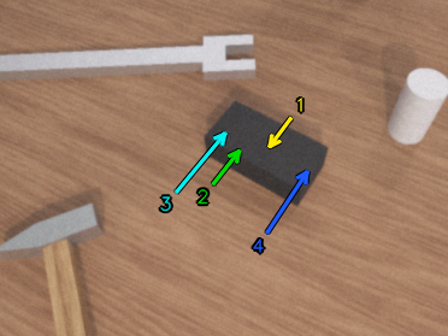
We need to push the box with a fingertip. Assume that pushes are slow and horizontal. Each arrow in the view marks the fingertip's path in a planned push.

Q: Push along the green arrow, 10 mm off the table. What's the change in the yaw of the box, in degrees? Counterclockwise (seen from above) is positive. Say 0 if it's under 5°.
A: -28
